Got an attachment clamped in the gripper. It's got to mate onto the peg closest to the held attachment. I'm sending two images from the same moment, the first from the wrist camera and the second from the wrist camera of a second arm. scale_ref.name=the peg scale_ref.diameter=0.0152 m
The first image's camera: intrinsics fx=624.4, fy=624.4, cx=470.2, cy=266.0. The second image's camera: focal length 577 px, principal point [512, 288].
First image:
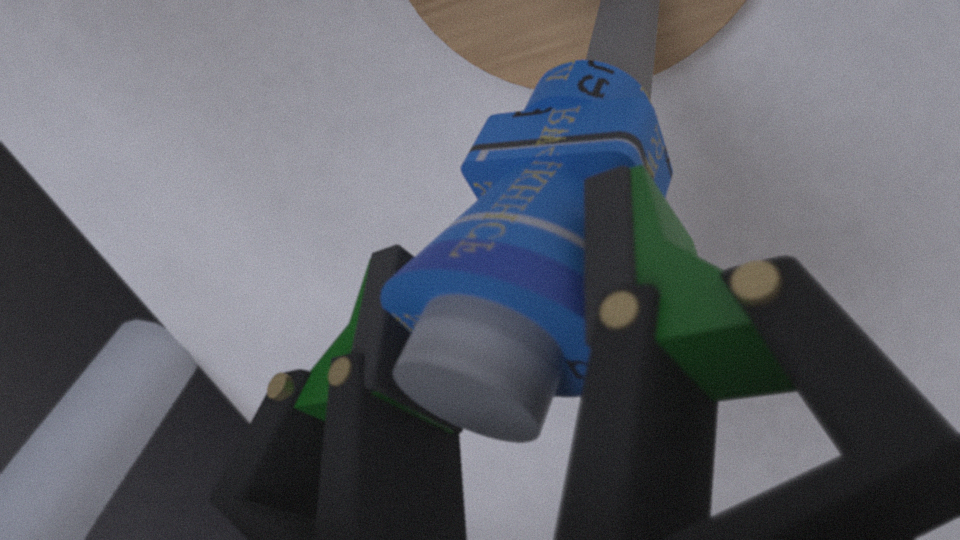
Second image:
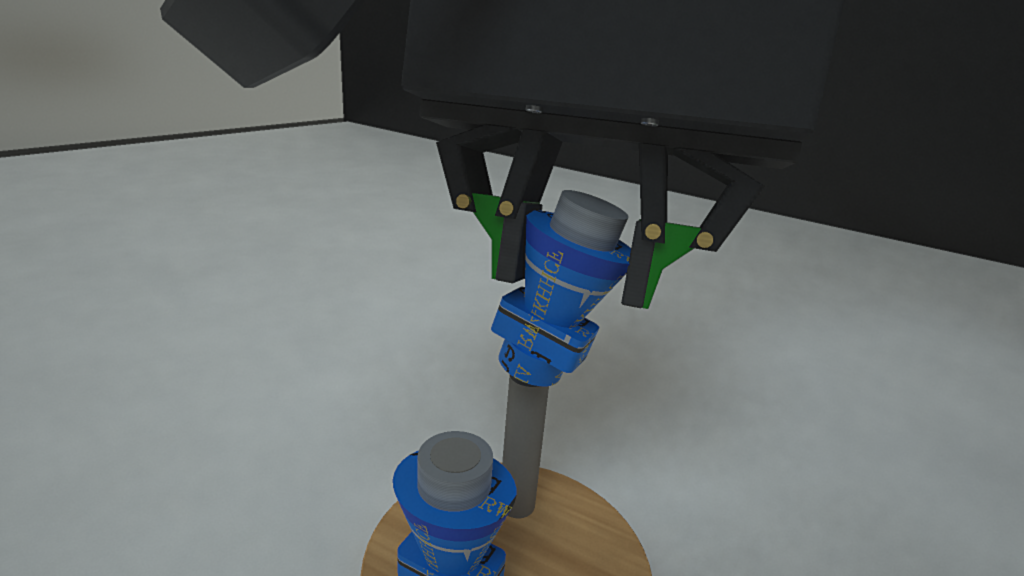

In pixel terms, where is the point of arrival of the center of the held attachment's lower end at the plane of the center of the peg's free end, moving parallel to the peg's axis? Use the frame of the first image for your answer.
[596, 92]
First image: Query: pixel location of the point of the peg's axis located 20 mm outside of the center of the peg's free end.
[600, 169]
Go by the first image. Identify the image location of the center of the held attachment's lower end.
[592, 111]
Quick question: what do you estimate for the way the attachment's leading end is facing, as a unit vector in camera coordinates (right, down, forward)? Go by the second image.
[-0.32, 0.87, 0.39]
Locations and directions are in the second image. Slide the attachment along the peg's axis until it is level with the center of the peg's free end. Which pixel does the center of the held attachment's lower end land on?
[527, 383]
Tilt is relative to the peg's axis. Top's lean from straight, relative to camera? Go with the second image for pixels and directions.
2° away from the camera.
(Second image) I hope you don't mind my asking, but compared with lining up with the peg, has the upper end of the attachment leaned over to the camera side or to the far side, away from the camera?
Far side
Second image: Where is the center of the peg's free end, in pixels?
[529, 375]
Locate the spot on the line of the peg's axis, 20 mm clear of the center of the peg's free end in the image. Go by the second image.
[534, 328]
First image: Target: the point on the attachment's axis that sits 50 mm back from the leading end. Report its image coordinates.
[498, 326]
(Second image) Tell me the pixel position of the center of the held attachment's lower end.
[529, 366]
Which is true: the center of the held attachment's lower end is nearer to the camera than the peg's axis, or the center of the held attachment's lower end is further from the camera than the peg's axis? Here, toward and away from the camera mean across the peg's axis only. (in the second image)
Nearer
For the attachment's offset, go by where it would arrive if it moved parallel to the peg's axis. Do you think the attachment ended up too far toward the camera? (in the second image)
Yes
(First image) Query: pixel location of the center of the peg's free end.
[610, 112]
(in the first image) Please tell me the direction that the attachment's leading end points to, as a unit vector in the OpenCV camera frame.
[0.38, -0.78, 0.49]
